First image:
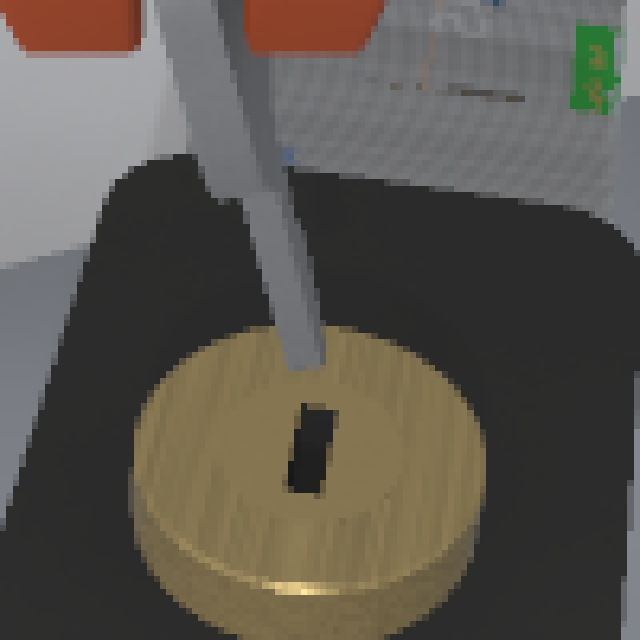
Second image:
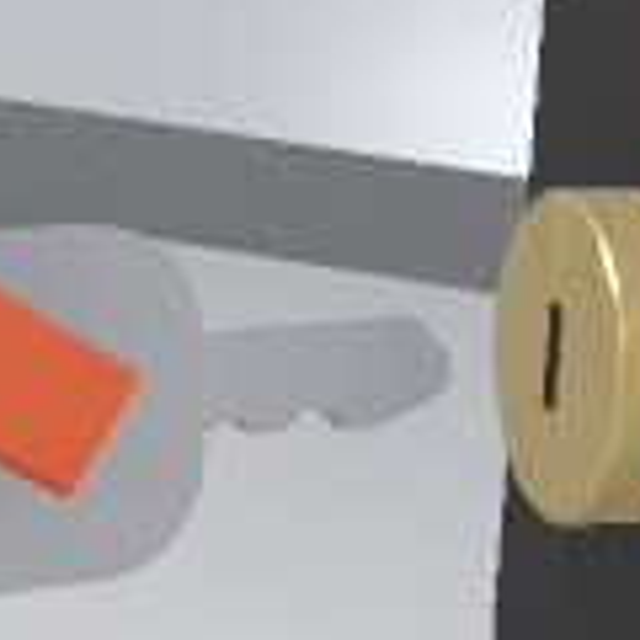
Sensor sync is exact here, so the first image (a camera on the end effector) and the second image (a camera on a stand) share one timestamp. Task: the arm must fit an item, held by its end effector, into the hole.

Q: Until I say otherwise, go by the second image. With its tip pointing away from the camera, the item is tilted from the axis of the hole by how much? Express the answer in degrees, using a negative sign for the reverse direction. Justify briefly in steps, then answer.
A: If it were straight, the item would be seen about 70° from end-on
It's seen about 56° from end-on
Its tail end leans 70 - 56 = 14° toward the camera, so its tip points away from the camera
Final answer: 14
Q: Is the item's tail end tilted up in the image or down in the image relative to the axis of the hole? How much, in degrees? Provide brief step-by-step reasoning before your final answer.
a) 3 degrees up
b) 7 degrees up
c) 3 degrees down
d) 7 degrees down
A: Tip at [442, 368]
20 mm back along its center line: [220, 389]
If it were straight, that would be at [194, 375]
The difference has a component of 14.1 px down in the image
At about 13.34 px/mm, that's 14.1 / 13.34 = 1.1 mm
Its tail end leans asin(1.1 / 20) = 3° that way, so its tip points up in the image
Final answer: c
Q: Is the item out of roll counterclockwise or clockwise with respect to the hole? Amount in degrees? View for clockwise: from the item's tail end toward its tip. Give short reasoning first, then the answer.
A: Across its tip, its midline runs from [442, 352] to [443, 384]
Matched to the hole, that would run from [444, 353] to [441, 383]
So it's rolled about 11° counterclockwise
Final answer: Counterclockwise, 11 degrees
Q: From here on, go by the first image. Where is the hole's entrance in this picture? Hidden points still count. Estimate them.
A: [311, 449]
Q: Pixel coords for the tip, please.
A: [310, 356]
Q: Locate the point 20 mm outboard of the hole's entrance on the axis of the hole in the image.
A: [328, 260]
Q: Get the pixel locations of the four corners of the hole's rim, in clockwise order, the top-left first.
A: [301, 404], [338, 409], [321, 496], [283, 490]
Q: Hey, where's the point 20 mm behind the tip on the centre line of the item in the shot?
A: [255, 148]
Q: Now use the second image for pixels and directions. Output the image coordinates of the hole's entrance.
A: [553, 356]
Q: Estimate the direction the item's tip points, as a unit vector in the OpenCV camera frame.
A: [0.76, -0.01, 0.65]
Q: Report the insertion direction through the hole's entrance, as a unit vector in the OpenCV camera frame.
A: [0.89, 0.02, 0.45]
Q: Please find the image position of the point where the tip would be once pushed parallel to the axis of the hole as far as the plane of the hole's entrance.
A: [556, 365]
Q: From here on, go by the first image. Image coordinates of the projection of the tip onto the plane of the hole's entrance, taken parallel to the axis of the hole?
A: [302, 442]
